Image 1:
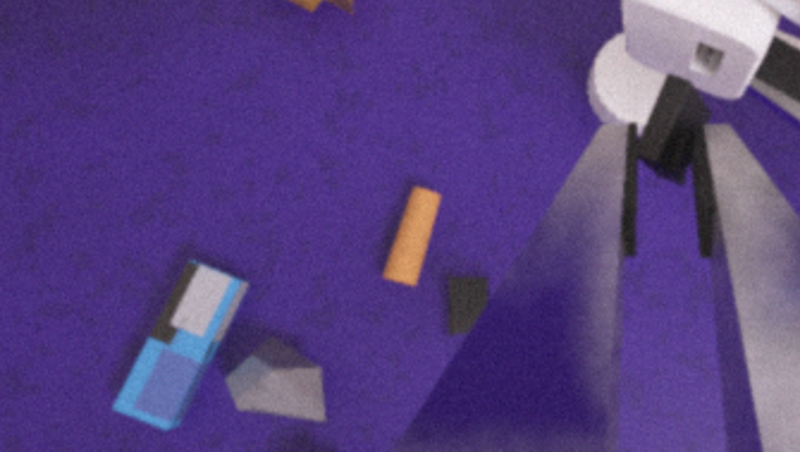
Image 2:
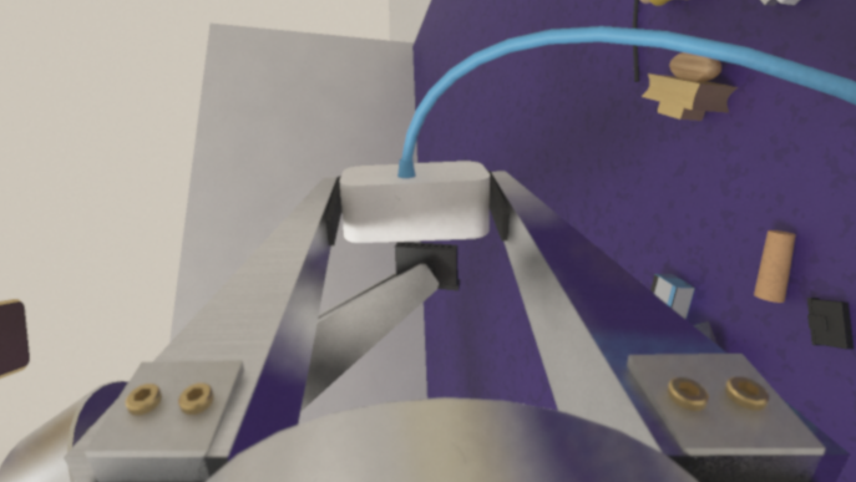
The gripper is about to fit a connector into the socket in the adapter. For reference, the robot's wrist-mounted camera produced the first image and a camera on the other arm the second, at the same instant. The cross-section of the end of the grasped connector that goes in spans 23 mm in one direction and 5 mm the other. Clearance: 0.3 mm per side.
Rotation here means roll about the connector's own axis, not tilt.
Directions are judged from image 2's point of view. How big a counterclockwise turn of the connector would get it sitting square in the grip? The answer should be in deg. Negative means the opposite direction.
14

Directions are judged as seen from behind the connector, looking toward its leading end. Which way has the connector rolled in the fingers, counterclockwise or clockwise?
counterclockwise

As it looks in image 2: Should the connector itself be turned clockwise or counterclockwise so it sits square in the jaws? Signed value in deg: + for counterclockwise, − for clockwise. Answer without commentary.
14
